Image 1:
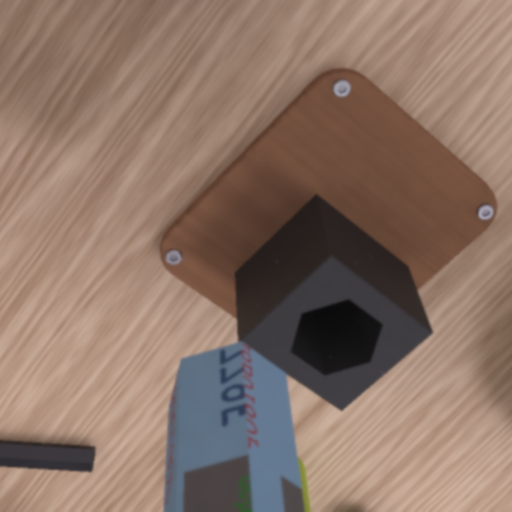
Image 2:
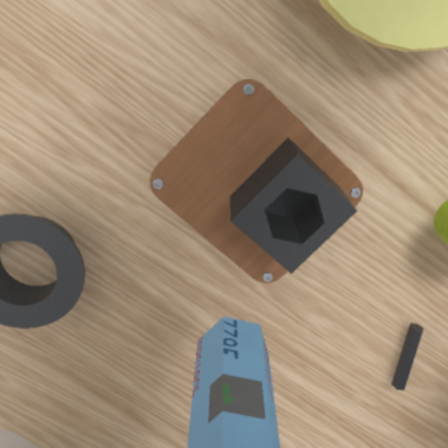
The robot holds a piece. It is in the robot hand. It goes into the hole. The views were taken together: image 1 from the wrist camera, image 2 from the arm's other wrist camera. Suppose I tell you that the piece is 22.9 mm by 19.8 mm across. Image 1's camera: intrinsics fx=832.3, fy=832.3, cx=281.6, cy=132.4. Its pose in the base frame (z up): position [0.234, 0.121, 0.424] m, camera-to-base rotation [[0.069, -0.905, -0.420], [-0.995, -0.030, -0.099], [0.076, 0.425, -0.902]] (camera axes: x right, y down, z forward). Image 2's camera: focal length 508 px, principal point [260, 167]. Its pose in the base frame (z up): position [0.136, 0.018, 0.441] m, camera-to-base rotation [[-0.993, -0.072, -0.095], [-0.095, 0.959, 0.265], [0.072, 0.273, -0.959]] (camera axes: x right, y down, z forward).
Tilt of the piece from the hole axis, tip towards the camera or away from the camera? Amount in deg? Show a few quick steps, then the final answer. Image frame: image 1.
If it were straight, the piece would be seen about 42° from end-on
It's seen about 42° from end-on
Its back end leans 42 - 42 = 0°
So: 0°
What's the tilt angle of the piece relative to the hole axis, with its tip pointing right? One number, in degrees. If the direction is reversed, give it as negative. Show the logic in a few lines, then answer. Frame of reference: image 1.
Tip at [227, 390]
20 mm back along its center line: [230, 474]
If it were straight, that would be at [229, 475]
The difference has a component of 1.5 px right
At about 6.1 px/mm, that's 1.5 / 6.1 = 0.2 mm
Its back end leans asin(0.2 / 20) = 1° that way, so its tip points left
So: -1
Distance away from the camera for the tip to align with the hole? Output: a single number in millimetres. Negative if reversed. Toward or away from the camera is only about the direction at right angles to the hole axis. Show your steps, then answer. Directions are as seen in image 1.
Image 1: tip at [227, 390], hole at [336, 338]
Image 2: tip at [233, 347], hole at [294, 216]
Let g be the gap along the axis, d the offset away from image 1's camera, and s the offset to the right in image 1
s ≈ -24.4 mm
In image 1 it looks 5.2 mm out along the axis: 0.64 g + 0.76 d + 0.07 s = 5.2
In image 2 it looks -32.1 mm across the axis (right is positive): 0.96 d + 0.27 s = -32.1
Solving: g = 42.4 mm, d = -26.6 mm
So: +26.6
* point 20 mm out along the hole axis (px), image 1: [348, 395]
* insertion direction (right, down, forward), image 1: [-0.08, -0.42, 0.90]
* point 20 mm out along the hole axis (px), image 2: [302, 238]
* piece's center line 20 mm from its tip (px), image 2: [234, 392]
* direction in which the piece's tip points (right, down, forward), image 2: [-0.06, -0.26, 0.96]
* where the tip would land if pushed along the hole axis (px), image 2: [231, 281]
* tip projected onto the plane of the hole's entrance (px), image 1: [224, 261]
